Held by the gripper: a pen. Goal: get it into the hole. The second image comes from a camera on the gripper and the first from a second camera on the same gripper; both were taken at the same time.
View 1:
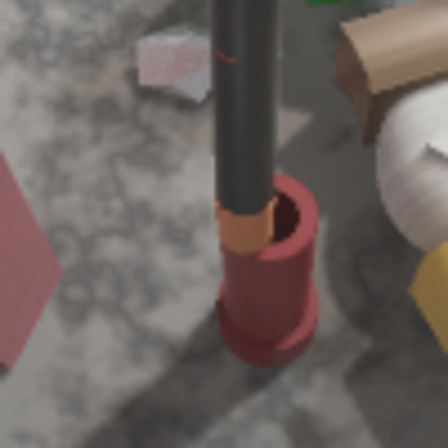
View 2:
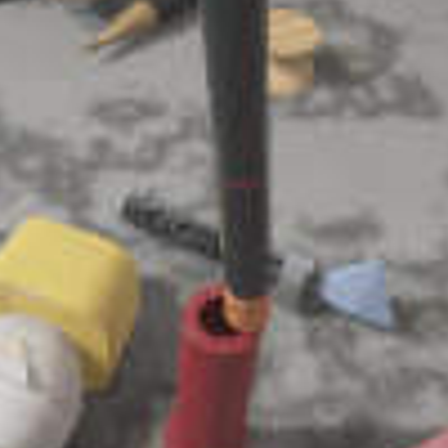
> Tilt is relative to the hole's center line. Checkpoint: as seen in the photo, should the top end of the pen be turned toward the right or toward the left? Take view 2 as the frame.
right
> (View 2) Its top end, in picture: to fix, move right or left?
right
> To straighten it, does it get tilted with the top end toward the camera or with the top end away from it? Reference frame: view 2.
Top away
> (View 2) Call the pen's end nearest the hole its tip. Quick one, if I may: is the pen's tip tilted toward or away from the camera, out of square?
Away
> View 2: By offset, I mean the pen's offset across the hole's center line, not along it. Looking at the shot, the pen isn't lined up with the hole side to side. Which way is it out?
Right
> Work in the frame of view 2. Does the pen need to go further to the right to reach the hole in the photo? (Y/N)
N
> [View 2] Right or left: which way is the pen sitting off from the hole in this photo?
right
